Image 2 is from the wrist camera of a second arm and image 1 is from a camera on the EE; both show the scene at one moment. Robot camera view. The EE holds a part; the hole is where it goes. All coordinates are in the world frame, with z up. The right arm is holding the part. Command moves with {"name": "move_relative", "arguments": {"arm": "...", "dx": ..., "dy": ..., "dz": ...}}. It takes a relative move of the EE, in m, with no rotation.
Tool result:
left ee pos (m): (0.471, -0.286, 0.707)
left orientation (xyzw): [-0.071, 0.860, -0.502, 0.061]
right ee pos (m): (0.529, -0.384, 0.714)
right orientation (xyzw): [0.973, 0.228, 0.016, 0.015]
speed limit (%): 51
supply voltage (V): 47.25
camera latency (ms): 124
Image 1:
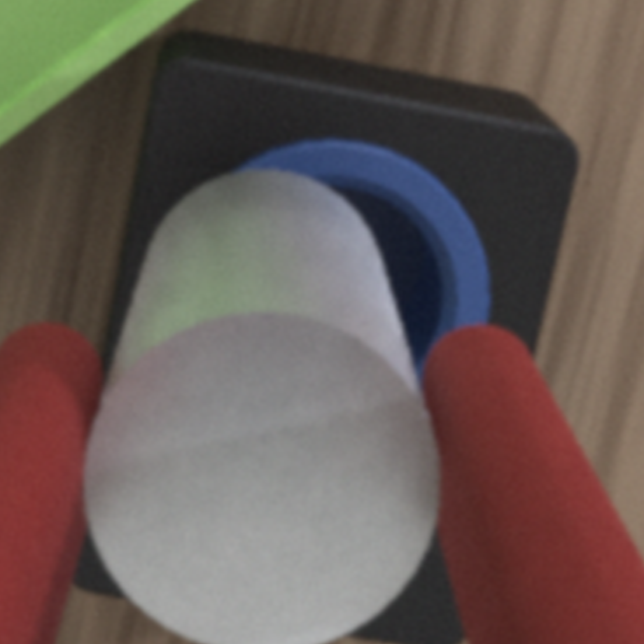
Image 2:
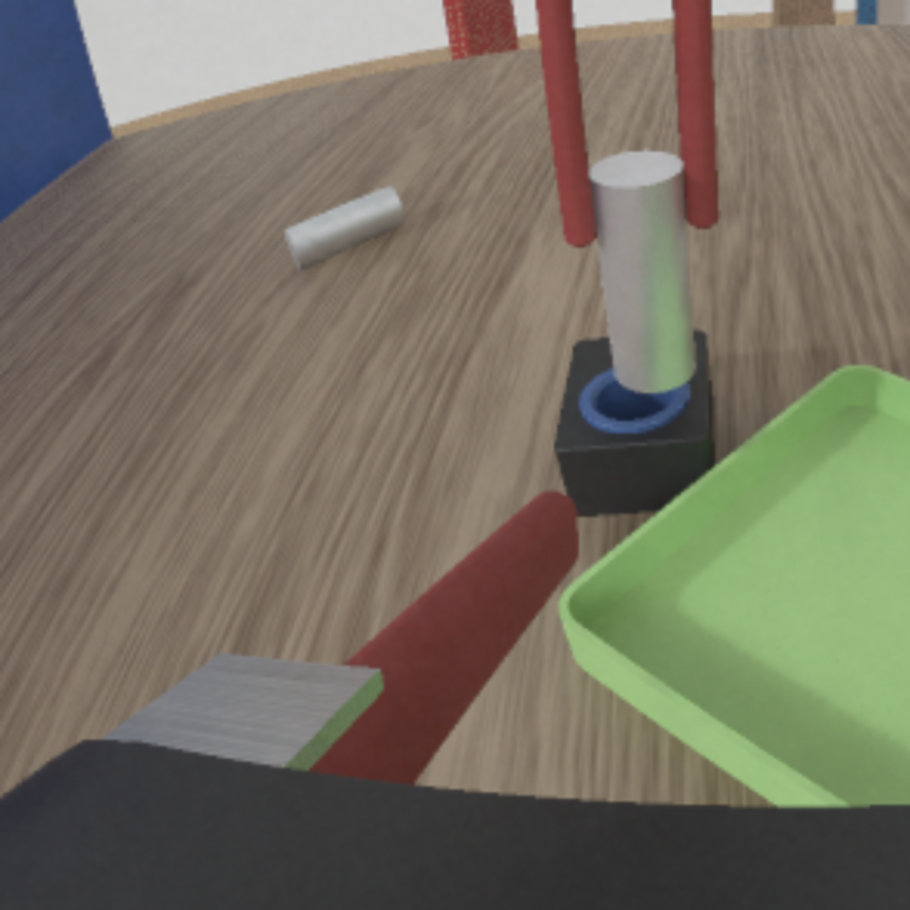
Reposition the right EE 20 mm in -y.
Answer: {"name": "move_relative", "arguments": {"arm": "right", "dx": 0.000, "dy": -0.020, "dz": 0.000}}
